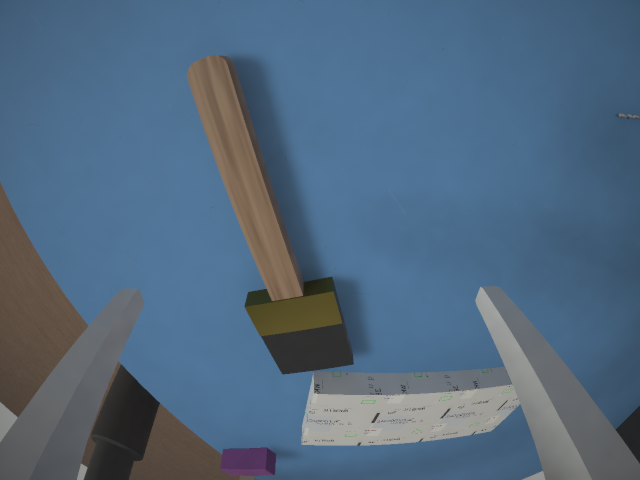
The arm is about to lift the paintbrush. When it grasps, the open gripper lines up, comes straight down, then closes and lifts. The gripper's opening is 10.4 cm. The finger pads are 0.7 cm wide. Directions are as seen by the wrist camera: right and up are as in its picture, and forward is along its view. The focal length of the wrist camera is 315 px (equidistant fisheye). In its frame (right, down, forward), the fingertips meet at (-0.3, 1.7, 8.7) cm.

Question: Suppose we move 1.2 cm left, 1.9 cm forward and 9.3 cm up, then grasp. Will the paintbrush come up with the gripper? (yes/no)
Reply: no

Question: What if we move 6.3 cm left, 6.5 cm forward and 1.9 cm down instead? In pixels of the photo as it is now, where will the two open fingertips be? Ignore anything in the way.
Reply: (113, 302) and (290, 311)

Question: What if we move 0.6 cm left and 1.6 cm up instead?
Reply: (125, 244) and (462, 242)

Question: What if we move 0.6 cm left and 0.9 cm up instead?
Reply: (126, 265) and (463, 263)

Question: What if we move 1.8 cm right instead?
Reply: (192, 298) and (522, 290)

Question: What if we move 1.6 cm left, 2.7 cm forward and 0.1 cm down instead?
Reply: (144, 285) and (407, 286)

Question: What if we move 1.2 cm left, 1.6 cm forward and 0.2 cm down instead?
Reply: (138, 292) and (425, 293)

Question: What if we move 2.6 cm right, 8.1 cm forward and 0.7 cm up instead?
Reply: (266, 258) and (451, 256)

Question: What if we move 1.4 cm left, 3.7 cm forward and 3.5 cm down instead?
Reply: (166, 355) and (401, 359)
